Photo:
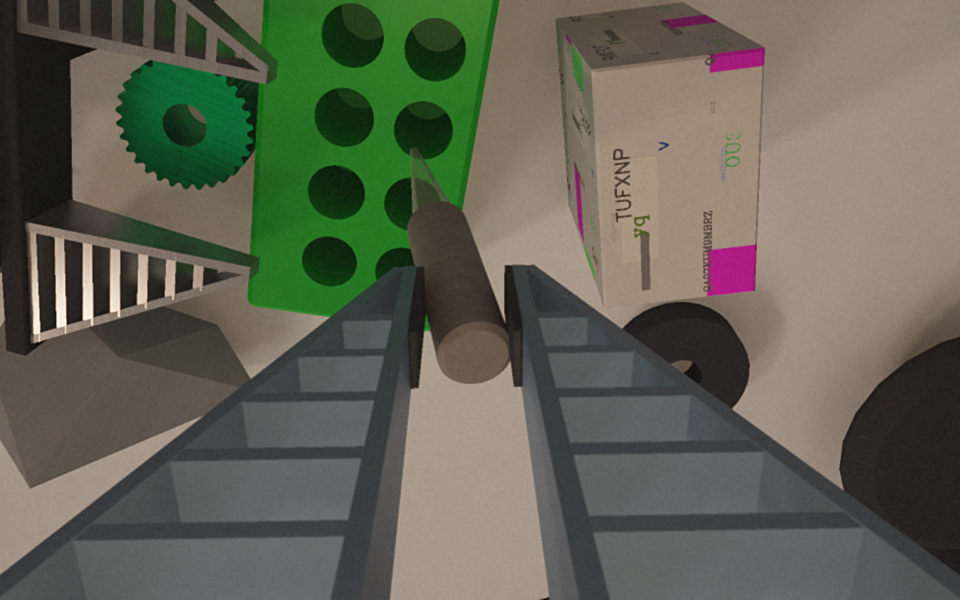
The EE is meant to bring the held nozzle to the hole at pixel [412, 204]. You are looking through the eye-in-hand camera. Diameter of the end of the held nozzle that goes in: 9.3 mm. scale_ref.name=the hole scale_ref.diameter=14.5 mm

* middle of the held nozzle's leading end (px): (414, 151)
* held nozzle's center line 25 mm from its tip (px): (428, 197)
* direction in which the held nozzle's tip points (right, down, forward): [-0.17, -0.54, 0.83]
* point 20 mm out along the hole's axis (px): (408, 234)
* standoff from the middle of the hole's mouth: 9 mm
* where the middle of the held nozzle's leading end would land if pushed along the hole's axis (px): (415, 139)
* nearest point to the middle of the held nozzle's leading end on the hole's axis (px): (410, 218)
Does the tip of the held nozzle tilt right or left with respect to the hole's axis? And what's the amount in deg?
10° left
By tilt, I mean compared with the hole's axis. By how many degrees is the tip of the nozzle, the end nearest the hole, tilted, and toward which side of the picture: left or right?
10° to the left
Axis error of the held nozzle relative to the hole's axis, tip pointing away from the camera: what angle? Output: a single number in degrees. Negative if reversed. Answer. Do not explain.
-4
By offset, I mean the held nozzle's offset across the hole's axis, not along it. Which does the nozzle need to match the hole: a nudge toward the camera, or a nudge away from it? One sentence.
It needs a nudge away from the camera.
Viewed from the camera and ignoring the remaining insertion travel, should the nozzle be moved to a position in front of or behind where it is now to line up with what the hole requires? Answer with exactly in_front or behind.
behind
